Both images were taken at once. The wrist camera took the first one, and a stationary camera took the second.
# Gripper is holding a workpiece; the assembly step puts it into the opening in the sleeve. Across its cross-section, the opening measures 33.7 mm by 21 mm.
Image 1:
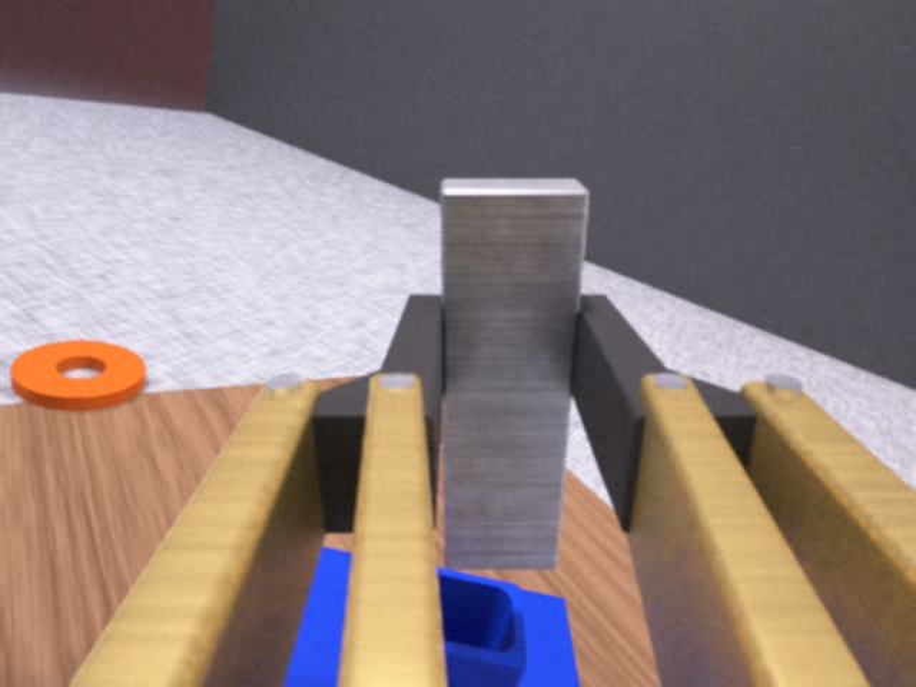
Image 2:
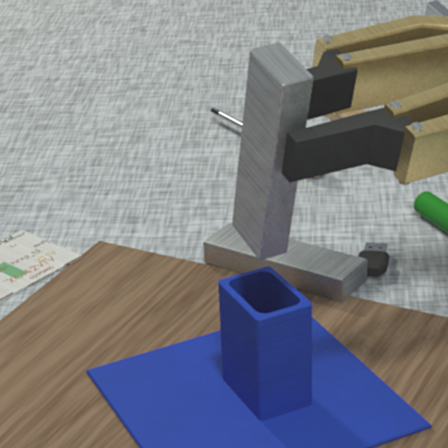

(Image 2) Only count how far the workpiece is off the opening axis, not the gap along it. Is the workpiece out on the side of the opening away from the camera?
Yes
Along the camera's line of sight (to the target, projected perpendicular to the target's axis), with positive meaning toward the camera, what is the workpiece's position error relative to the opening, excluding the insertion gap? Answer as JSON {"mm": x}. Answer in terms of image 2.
{"mm": -6}
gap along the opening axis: 23 mm
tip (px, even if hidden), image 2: [259, 238]
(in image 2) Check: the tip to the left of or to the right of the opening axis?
left
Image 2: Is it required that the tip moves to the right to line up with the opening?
yes
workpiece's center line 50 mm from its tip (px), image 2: [271, 143]
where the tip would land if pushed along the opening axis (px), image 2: [260, 284]
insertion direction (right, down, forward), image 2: [0.09, 0.83, 0.55]
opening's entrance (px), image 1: [451, 607]
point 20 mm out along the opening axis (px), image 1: [471, 549]
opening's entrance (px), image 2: [263, 291]
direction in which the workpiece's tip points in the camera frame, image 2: [-0.01, 0.68, 0.74]
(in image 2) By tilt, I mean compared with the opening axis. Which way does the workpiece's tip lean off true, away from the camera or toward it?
Away
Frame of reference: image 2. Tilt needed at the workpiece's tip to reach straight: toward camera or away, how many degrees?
Toward, 13°
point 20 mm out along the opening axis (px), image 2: [263, 251]
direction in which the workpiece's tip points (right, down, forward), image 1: [0.00, 0.91, 0.40]
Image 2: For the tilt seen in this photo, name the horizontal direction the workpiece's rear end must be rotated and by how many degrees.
Left, 7°
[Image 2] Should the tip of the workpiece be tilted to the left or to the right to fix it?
The tip should be tilted to the right.
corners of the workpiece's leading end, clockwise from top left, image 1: [447, 532], [547, 532], [555, 569], [447, 569]
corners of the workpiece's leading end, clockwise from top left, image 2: [232, 224], [257, 217], [286, 252], [260, 260]
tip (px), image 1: [499, 550]
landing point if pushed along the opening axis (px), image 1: [474, 617]
